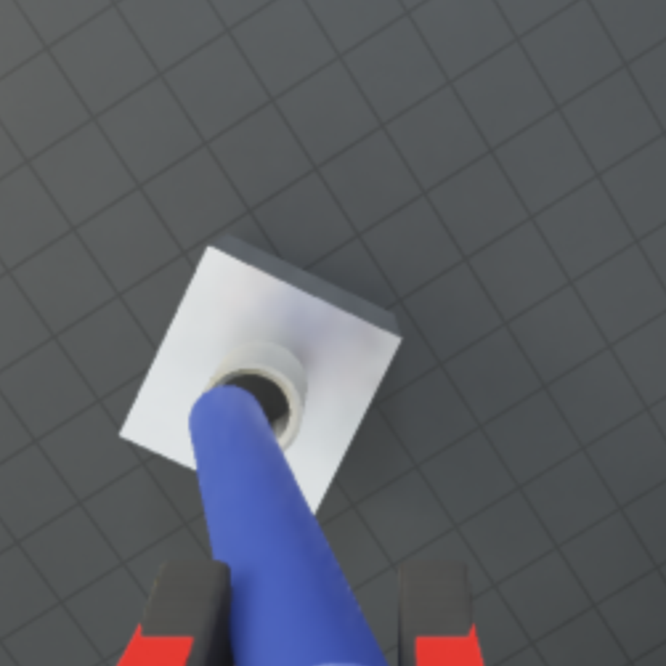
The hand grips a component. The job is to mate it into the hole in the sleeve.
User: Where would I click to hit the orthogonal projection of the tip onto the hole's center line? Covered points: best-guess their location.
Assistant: [245, 427]

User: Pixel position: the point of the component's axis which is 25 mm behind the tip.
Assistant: [237, 455]

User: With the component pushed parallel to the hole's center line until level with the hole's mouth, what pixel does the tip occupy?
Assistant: [231, 409]

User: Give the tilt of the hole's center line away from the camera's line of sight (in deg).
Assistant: 15

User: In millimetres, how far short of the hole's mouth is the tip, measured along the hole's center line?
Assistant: Hard to tell from nearly end-on: about 3 to 27 mm. A look from the side would settle it.

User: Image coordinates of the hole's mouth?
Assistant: [250, 414]

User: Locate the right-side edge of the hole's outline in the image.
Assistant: [289, 413]

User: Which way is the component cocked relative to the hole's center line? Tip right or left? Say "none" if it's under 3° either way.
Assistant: left

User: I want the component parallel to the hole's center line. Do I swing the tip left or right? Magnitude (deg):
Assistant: 11° right

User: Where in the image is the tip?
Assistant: [225, 422]
